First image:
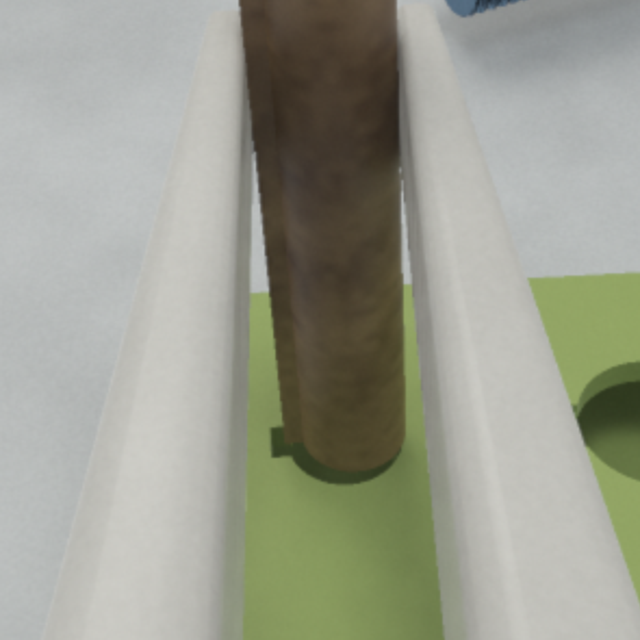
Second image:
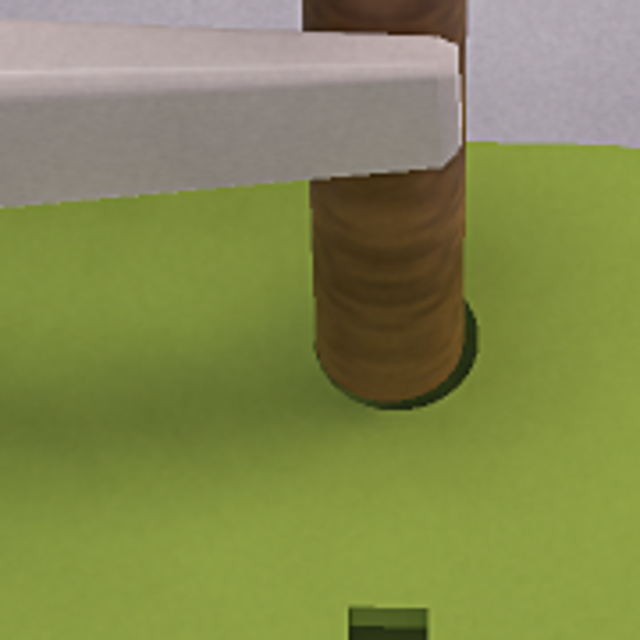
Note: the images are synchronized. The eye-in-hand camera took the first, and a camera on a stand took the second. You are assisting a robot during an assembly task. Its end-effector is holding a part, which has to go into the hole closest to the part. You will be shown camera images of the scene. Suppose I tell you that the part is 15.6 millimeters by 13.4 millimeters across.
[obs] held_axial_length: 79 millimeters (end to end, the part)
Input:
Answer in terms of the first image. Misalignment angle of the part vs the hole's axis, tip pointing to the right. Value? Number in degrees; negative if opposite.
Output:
1

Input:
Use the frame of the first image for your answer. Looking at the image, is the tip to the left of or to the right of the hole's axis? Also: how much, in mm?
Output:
right, 1.2 mm

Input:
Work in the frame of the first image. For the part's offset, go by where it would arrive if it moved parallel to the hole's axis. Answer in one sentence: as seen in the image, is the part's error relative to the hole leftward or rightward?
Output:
Its error is rightward.
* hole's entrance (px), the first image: (344, 438)
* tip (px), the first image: (353, 429)
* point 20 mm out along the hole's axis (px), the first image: (341, 329)
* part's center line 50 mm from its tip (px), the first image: (336, 120)
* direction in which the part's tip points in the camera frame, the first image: [0.05, 0.79, 0.62]
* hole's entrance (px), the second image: (396, 338)
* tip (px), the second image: (389, 336)
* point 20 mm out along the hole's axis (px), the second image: (396, 228)
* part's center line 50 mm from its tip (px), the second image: (384, 33)
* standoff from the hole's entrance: 2.4 mm
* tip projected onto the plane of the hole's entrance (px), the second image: (389, 349)
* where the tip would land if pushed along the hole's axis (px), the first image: (354, 441)
